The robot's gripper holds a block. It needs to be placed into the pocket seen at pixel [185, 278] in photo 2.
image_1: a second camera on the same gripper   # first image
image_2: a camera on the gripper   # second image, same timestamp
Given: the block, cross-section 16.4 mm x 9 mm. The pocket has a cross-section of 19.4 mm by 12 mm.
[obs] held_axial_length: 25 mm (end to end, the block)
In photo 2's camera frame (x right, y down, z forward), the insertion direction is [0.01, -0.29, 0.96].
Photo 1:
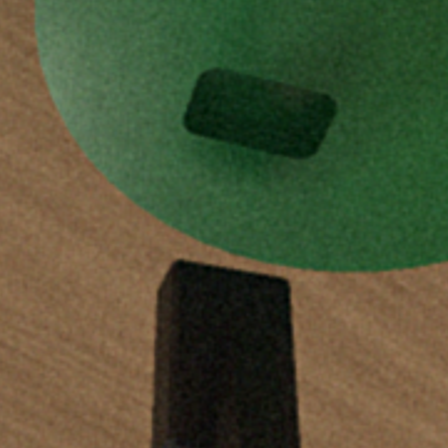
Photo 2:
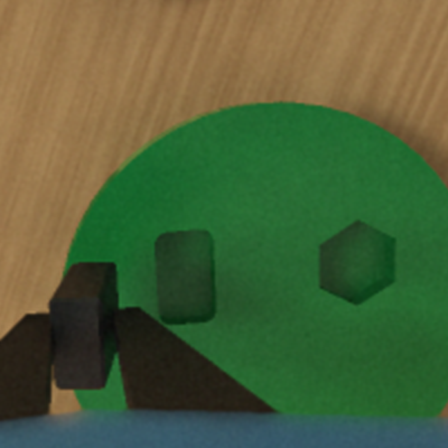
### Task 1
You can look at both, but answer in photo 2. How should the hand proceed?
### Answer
Swing the block's back end 9 degrees right and 4 degrees toward the top of the picture, pivoting on its leading end. Shift the block 18.7 mm right and 2.3 mm toward the top of the picture. Then guide it straight in.
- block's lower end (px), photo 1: (223, 283)
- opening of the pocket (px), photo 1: (259, 114)
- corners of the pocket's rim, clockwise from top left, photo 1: (202, 63), (343, 98), (312, 163), (177, 131)
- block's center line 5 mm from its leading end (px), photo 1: (223, 316)
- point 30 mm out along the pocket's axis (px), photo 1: (267, 286)
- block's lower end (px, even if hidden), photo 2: (95, 303)
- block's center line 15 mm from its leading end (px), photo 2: (85, 327)
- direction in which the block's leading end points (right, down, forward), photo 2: [0.16, -0.36, 0.92]
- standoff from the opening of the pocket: 13.1 mm
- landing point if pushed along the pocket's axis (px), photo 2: (94, 289)
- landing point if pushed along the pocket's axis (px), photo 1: (223, 213)
